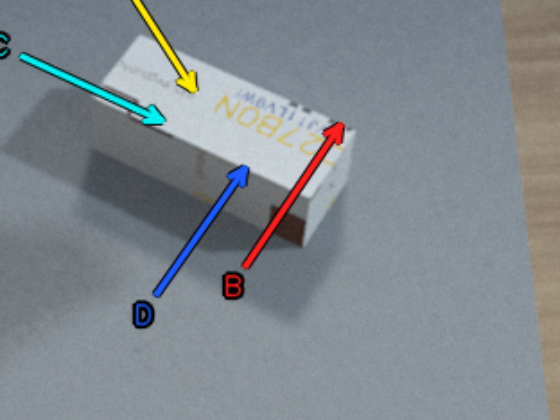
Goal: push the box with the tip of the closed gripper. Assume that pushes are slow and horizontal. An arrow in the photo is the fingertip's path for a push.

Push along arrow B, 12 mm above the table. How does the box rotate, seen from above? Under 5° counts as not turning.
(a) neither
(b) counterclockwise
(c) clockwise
b

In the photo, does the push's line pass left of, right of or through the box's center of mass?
Right of it

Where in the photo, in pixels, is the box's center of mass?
(219, 139)

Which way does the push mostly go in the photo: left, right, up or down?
up

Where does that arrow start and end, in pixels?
From (245, 266) to (340, 125)
